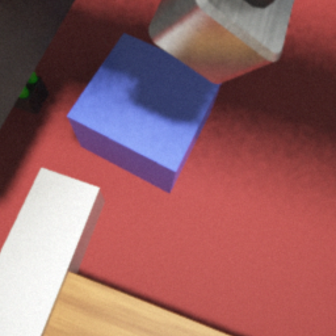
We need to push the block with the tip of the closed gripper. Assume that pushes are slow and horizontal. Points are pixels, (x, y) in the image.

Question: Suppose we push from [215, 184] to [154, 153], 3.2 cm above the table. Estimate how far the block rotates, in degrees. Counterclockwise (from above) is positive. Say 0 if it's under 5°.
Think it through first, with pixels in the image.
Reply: In the image, it goes mostly left.
The center of mass is at [147, 114]. Projected to the push's height, it's at [147, 102].
The push's line passes below the center of mass.
Pushing left, below the center of mass, turns it clockwise.
Answer: -26
